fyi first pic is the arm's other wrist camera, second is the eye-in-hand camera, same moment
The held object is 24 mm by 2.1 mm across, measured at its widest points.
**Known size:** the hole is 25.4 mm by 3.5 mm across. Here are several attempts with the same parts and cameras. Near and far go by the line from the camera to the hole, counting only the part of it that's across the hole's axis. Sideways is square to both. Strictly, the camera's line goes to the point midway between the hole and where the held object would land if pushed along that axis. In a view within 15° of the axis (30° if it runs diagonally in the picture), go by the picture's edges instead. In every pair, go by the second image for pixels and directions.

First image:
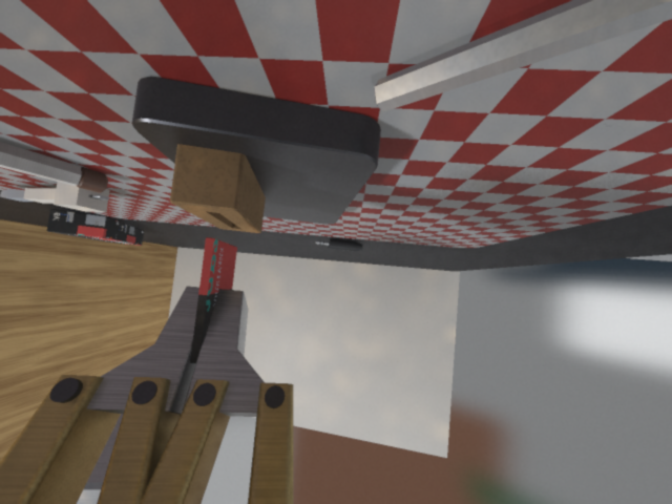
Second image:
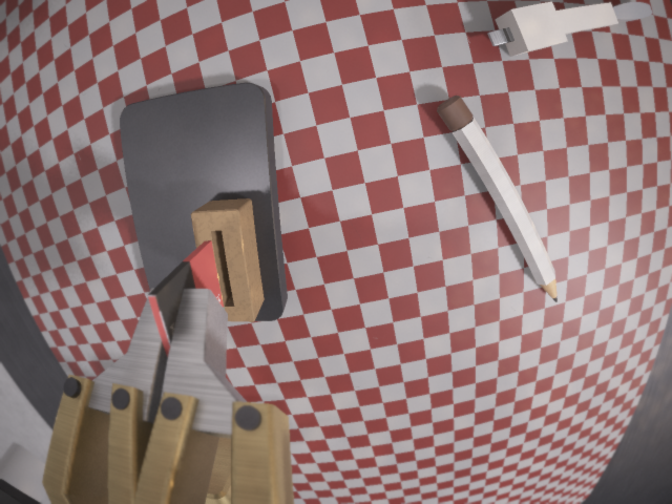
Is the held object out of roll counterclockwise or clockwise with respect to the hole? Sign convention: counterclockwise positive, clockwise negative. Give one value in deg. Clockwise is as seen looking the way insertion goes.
0
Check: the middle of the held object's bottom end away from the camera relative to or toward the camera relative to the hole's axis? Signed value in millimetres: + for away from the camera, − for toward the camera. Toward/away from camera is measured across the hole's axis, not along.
0
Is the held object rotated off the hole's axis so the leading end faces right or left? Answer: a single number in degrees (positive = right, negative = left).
0
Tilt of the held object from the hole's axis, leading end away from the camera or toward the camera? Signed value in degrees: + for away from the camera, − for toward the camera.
0
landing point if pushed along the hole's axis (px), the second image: [222, 270]
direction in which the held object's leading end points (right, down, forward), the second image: [0.03, -0.37, 0.93]

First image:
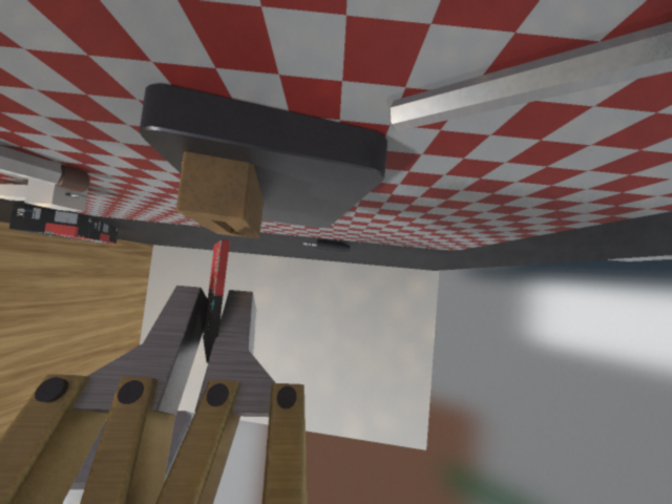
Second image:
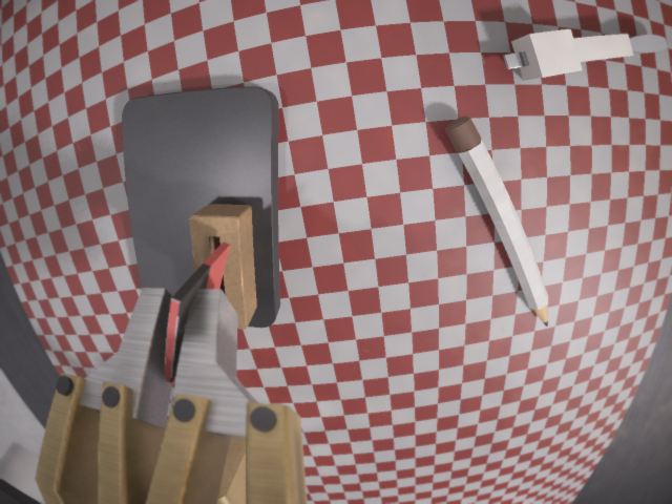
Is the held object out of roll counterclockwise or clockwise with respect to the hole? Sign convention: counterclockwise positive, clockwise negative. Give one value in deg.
-18
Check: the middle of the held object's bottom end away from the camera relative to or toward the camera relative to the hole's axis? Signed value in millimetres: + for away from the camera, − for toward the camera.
-2
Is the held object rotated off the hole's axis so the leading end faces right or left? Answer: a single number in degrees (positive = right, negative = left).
0
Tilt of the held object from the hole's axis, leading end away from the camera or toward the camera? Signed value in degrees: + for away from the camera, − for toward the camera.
0
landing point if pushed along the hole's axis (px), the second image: [223, 273]
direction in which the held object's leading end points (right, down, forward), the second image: [0.03, -0.37, 0.93]

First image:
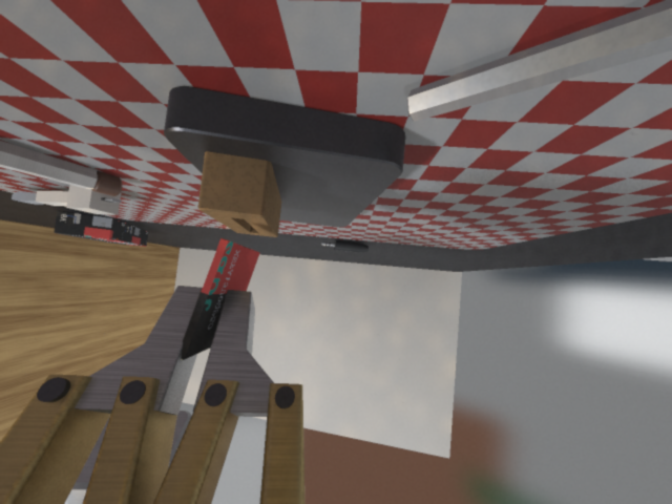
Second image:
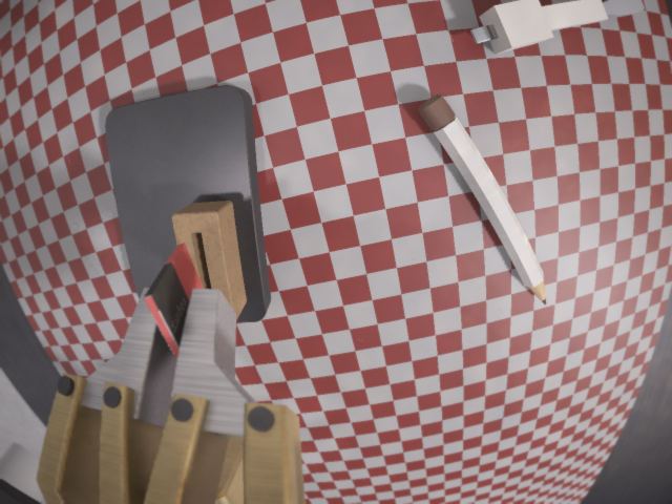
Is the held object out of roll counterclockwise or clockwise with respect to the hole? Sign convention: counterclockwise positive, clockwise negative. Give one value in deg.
11
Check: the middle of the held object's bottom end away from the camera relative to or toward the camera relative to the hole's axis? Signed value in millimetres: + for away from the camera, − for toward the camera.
0
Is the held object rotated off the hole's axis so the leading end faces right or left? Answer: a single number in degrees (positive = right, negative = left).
-9
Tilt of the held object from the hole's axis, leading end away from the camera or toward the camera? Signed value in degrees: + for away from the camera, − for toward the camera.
10
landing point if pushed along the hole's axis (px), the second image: [204, 271]
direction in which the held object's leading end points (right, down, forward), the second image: [-0.19, -0.35, 0.92]

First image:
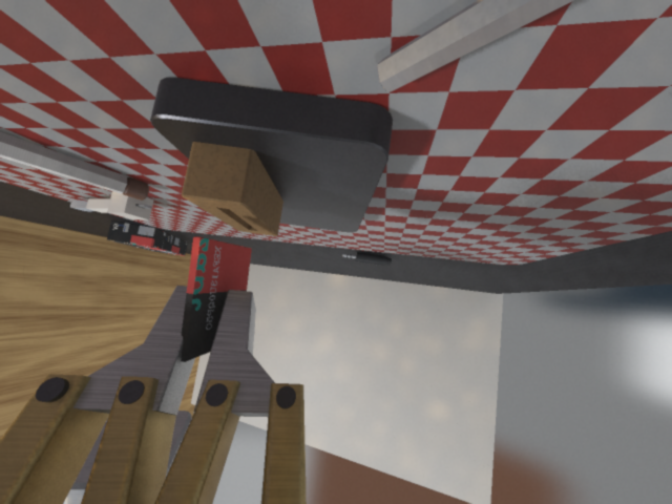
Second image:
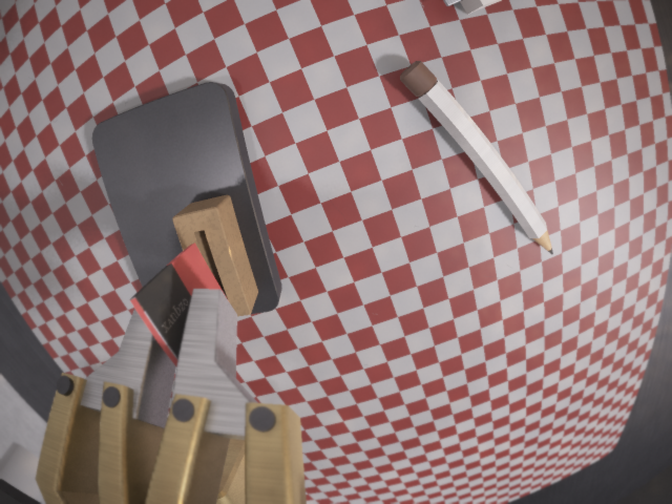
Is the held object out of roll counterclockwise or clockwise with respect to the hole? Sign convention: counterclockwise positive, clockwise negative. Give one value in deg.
13
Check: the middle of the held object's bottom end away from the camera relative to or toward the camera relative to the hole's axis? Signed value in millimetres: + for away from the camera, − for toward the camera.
-2
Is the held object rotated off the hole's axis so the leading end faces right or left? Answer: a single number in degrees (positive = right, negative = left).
4
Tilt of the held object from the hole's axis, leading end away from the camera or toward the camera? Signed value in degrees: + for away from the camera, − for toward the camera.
0
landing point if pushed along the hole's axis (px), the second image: [219, 268]
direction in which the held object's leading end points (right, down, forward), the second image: [0.03, -0.37, 0.93]

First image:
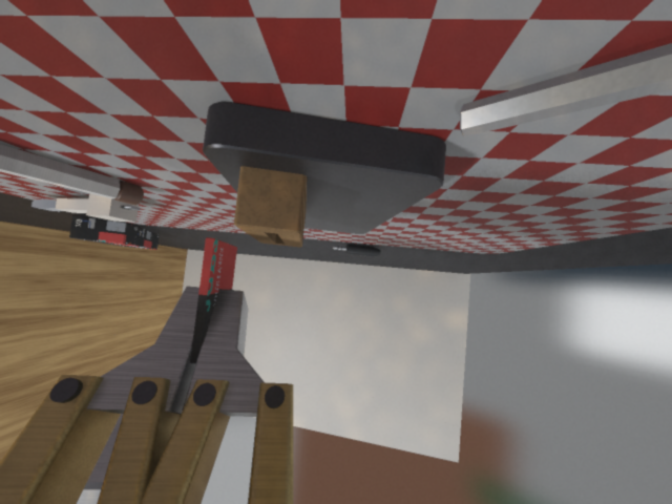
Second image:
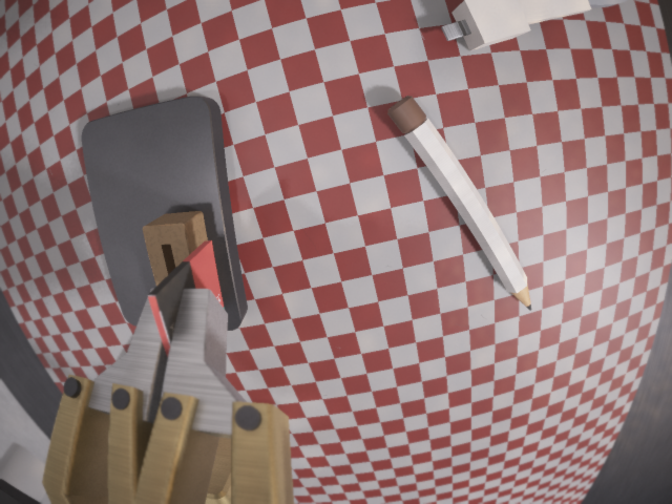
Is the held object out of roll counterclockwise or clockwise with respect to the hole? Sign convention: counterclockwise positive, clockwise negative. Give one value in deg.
-1
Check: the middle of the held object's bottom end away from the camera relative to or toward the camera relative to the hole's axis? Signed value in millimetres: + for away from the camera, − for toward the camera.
-13
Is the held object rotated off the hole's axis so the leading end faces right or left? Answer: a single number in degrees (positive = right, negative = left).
0
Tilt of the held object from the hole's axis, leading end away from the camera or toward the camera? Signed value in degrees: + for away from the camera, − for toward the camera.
0
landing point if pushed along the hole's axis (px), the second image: [218, 275]
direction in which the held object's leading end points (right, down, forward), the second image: [0.03, -0.37, 0.93]
